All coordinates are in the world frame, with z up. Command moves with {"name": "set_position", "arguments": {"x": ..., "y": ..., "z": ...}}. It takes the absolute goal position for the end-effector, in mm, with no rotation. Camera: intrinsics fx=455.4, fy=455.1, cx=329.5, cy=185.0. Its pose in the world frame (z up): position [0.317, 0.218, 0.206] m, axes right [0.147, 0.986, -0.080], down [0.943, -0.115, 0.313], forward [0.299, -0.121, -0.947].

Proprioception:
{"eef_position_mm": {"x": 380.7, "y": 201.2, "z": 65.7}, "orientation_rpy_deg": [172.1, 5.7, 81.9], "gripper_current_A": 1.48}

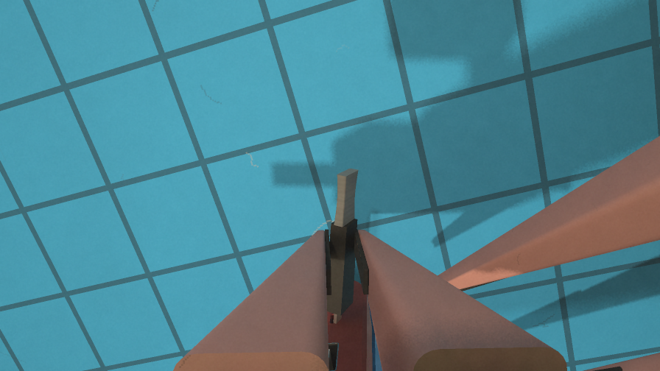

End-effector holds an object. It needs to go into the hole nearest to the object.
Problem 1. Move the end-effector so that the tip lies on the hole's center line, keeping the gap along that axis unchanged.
{"name": "set_position", "arguments": {"x": 380.7, "y": 199.6, "z": 63.8}}
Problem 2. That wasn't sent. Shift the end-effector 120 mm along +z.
{"name": "set_position", "arguments": {"x": 380.7, "y": 201.2, "z": 185.7}}
